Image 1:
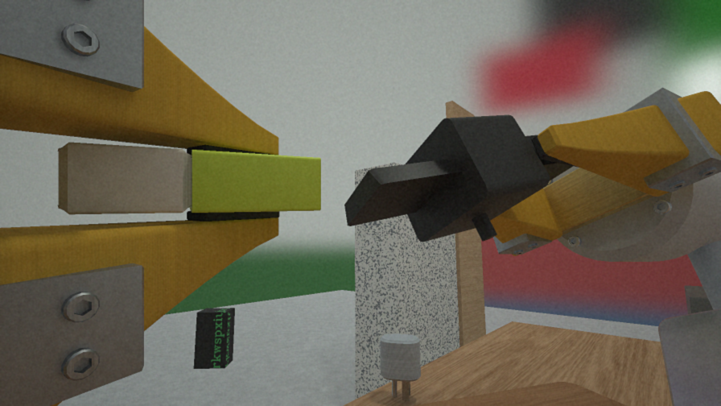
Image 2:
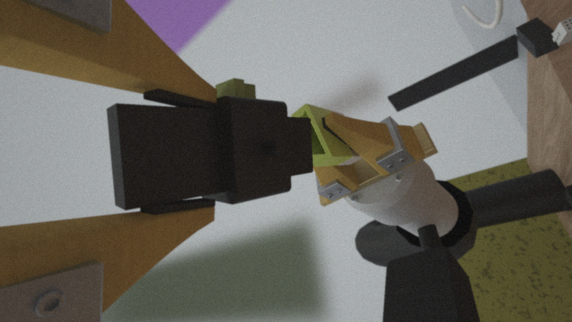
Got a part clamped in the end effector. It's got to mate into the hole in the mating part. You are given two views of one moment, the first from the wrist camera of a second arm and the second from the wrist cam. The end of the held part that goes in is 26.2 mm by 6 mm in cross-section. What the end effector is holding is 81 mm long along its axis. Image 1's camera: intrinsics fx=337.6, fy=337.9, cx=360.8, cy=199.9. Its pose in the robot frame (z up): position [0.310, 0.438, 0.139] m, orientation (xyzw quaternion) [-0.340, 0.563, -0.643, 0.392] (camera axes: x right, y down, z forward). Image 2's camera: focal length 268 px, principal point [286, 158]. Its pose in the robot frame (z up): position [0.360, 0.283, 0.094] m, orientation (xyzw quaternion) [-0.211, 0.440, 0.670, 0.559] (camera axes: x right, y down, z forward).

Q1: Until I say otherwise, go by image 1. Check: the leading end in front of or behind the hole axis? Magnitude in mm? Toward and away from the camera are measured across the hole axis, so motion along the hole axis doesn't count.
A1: 9 mm in front

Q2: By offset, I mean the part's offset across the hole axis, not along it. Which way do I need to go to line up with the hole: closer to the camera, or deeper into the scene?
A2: Deeper into the scene.

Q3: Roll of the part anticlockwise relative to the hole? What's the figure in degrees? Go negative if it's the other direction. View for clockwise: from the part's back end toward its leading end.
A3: -27
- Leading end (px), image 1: [358, 198]
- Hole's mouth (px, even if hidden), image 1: [299, 186]
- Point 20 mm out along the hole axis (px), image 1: [363, 187]
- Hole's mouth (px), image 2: [310, 134]
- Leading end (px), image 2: [307, 145]
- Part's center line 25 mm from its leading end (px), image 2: [268, 147]
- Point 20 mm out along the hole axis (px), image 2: [288, 132]
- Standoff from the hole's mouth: 14 mm
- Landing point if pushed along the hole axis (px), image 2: [321, 146]
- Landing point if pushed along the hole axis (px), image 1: [310, 198]

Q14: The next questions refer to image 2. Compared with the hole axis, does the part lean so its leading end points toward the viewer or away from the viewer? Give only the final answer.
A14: Toward

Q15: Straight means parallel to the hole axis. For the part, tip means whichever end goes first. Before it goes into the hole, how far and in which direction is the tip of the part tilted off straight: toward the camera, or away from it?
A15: 7° toward the camera
